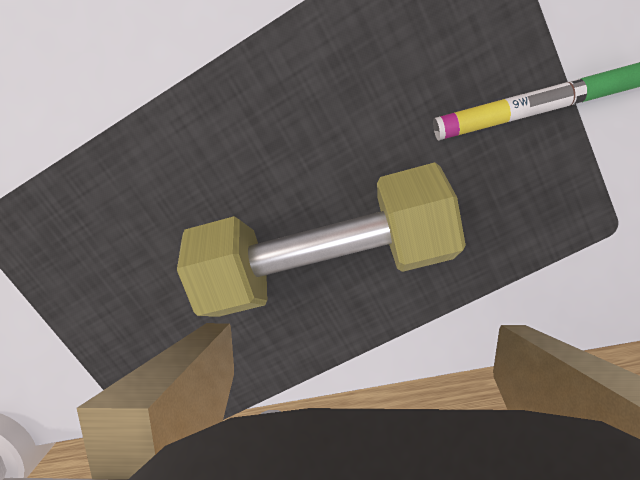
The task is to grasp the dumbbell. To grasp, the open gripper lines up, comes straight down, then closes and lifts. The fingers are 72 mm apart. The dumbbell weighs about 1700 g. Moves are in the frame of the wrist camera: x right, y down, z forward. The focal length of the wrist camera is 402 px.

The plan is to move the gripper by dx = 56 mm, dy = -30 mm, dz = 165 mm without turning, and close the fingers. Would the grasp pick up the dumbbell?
No.
